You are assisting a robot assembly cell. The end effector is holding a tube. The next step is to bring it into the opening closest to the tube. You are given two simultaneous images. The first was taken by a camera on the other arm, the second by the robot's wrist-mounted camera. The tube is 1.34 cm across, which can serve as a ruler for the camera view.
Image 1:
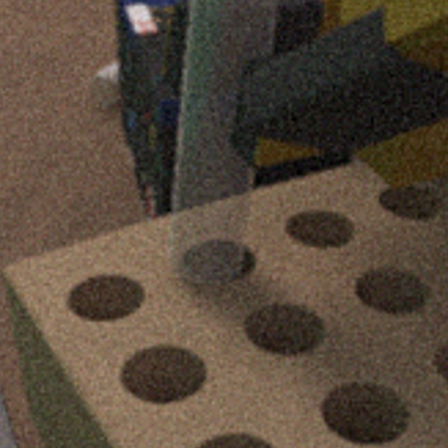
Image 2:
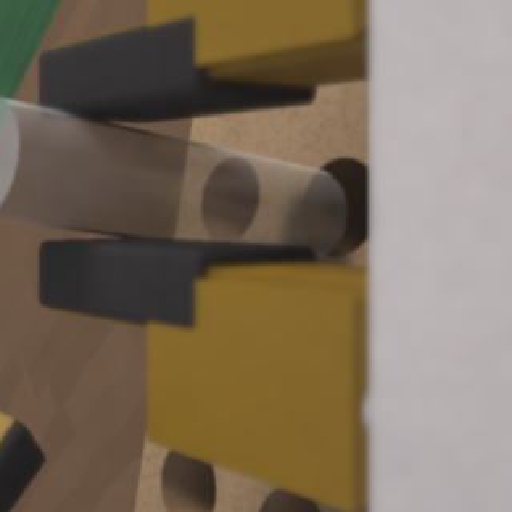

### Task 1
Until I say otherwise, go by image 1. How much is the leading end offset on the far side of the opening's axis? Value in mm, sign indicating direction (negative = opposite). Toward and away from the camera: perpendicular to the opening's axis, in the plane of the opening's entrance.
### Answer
-3
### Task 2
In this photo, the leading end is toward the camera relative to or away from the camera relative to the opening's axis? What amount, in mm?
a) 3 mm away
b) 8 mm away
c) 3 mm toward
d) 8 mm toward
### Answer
c
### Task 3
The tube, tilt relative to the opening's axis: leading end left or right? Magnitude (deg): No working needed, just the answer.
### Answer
left, 5.4°
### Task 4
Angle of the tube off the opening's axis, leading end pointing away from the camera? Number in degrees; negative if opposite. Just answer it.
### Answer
-1.8
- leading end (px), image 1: (204, 267)
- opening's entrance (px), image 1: (219, 260)
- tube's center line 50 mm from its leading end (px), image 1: (233, 10)
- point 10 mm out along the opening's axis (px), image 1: (219, 216)
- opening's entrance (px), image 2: (338, 206)
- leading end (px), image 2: (312, 216)
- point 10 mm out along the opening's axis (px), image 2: (286, 196)
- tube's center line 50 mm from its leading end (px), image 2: (24, 164)
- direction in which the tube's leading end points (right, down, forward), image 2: [0.82, 0.13, 0.56]
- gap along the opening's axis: 1 mm
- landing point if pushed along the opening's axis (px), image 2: (315, 216)
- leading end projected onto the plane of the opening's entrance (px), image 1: (204, 270)
